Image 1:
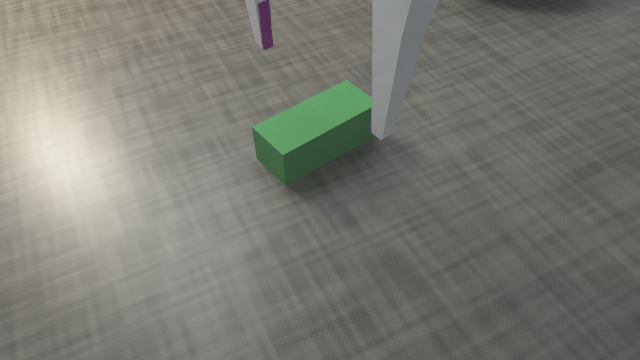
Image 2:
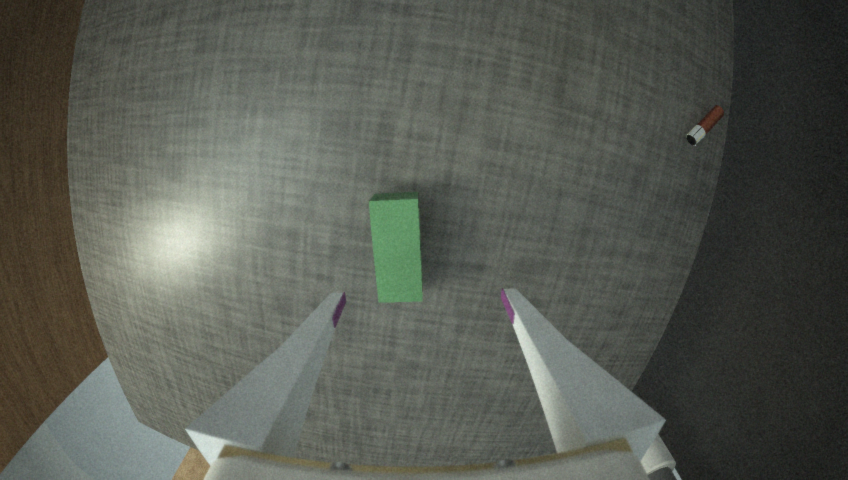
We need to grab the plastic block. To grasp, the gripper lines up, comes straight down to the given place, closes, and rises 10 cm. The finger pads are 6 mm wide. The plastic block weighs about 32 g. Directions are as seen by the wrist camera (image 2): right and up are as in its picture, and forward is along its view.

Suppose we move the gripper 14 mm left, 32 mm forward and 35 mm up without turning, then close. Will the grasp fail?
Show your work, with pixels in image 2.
Open fingertips: (335, 229) and (466, 225)
Their height above the table: 12 mm
Way in: clear.
The fingers overlap it by 10 mm from their tips.
Width at the pads: 26 mm
Once gripped, the pads press on it head-on.
Weight: about 32 g
Center of mass: (398, 247), 13 mm horizontally from the middle of where it's gripped
The pads can hold that.
Answer: No

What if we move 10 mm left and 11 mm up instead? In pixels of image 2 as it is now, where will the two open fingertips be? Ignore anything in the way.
(325, 274) and (481, 270)

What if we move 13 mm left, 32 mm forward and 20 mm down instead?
(338, 319) and (467, 318)

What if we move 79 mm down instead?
(354, 433) and (492, 431)

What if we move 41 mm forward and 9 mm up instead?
(360, 270) and (486, 267)

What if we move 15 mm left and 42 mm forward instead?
(338, 285) and (462, 282)

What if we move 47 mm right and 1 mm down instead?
(441, 300) and (585, 291)
